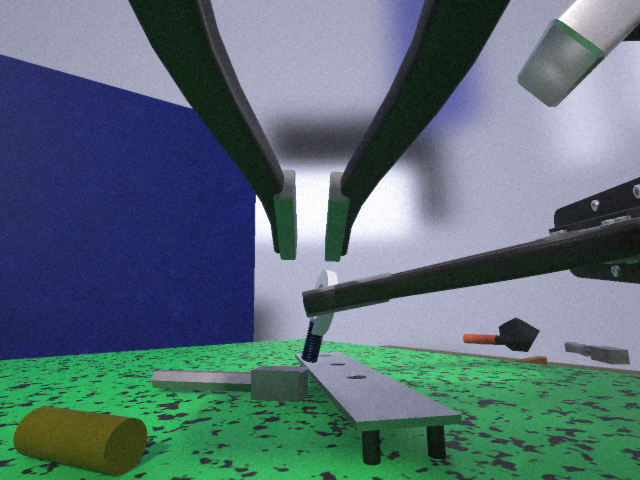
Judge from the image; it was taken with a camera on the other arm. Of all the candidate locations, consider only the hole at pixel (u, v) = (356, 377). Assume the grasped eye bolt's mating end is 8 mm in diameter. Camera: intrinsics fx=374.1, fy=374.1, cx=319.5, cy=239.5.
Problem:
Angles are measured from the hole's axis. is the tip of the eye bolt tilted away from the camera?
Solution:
yes
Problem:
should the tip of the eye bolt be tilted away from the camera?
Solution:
no
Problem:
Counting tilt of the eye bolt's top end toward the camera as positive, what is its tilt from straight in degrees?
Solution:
10.4°
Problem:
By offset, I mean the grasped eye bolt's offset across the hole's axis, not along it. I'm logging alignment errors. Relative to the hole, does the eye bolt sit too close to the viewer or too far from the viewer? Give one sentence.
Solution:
It sits too far from the viewer.
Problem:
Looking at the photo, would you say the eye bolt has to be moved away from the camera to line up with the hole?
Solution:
No
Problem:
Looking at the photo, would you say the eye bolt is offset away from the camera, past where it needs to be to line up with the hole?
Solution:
Yes
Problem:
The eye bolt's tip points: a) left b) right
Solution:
a
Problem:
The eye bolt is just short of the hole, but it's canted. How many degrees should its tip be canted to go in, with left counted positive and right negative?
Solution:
-14.7°
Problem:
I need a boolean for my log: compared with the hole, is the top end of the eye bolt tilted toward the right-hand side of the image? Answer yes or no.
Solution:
yes
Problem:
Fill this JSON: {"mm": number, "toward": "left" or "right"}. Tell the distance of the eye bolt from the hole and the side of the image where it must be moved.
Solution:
{"mm": 21, "toward": "right"}
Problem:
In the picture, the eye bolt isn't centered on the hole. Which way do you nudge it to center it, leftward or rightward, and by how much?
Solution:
Rightward, 21 mm
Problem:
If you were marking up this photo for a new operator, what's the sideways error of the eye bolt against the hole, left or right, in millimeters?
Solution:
Left, 21 mm
